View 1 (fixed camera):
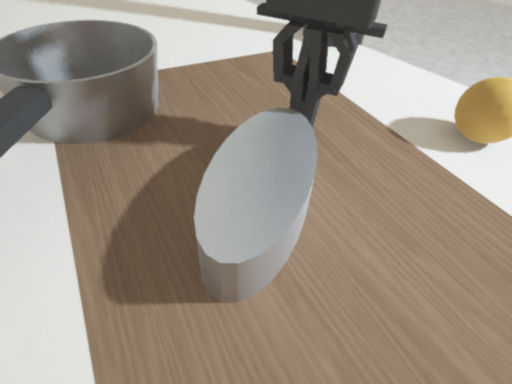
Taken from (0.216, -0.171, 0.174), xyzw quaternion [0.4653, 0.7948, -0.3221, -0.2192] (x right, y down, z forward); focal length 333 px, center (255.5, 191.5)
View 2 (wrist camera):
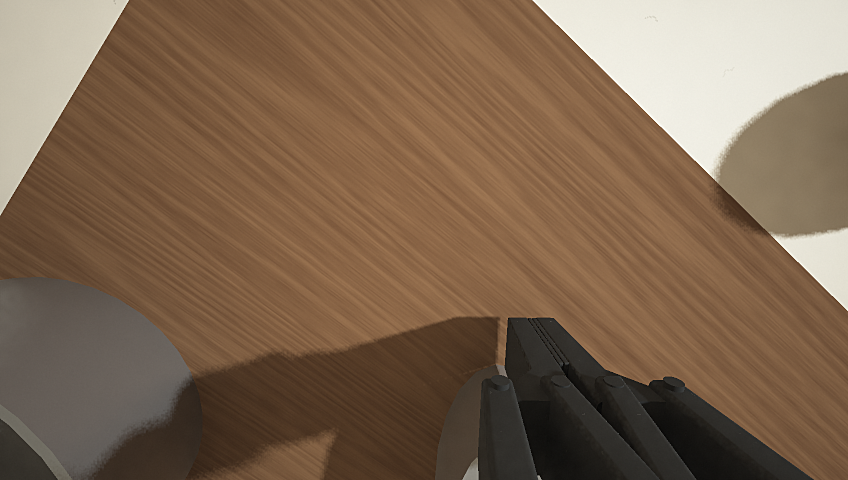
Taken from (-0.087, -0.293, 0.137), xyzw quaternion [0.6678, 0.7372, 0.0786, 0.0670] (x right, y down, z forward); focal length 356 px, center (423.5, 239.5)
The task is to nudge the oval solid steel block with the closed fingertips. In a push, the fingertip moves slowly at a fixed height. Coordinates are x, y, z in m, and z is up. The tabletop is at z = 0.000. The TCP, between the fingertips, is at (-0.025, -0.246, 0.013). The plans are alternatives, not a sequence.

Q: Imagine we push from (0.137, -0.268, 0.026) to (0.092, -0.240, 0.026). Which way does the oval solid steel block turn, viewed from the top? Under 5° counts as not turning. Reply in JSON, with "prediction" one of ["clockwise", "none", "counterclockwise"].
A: {"prediction": "counterclockwise"}

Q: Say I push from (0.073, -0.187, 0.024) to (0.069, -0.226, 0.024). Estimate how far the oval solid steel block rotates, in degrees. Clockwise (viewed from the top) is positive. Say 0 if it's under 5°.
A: 0

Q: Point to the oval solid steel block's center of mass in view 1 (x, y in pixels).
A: (261, 188)
